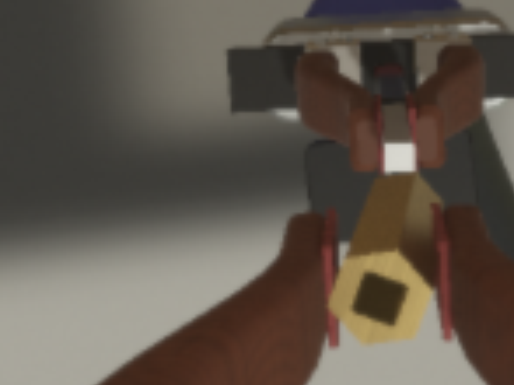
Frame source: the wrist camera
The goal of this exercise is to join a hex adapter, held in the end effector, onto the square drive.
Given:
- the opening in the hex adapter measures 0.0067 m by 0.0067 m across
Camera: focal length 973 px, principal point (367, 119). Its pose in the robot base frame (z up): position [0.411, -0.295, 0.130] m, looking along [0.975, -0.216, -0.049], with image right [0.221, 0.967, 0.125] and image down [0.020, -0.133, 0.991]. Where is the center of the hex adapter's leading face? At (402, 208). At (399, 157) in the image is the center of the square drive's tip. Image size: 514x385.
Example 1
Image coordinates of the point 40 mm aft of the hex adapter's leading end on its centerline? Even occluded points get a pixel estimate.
(381, 291)
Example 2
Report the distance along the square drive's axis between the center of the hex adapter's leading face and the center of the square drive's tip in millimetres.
Can't tell exactly from nearly end-on: probably 15 to 37 mm. A side view would settle it.
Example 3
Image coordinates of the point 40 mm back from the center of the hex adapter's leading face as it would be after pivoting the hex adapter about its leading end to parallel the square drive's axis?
(412, 289)
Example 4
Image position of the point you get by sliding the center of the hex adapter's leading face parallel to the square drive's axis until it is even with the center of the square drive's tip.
(397, 164)
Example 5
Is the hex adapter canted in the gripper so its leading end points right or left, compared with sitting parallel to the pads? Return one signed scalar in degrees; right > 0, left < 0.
6
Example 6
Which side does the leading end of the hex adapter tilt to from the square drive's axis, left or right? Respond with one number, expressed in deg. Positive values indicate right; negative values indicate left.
6
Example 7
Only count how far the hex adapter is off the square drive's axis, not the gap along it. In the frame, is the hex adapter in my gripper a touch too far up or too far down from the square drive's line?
down
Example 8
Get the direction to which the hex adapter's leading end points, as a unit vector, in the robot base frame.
[0.97, -0.08, -0.24]
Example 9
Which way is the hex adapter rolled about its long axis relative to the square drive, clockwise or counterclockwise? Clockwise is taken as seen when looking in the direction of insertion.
clockwise
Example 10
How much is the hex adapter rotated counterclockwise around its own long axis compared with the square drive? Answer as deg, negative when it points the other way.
-22
